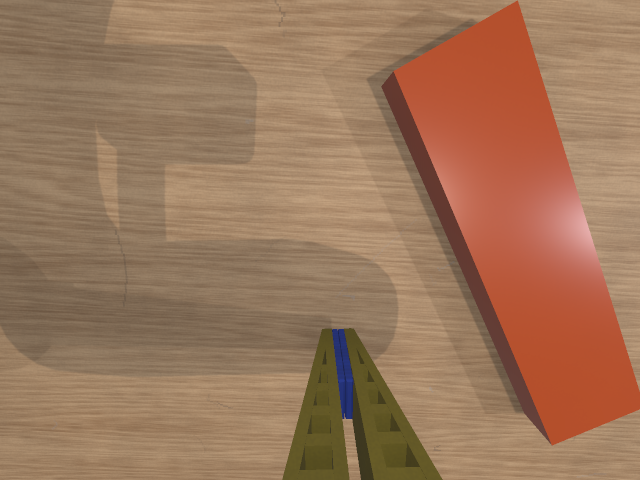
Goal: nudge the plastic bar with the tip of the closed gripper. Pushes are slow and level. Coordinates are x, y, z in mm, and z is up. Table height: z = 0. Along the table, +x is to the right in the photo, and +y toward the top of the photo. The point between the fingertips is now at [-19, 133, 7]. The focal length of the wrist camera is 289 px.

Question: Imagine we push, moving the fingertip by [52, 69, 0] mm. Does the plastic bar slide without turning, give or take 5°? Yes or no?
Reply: No

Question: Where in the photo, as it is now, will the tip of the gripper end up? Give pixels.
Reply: [483, 174]
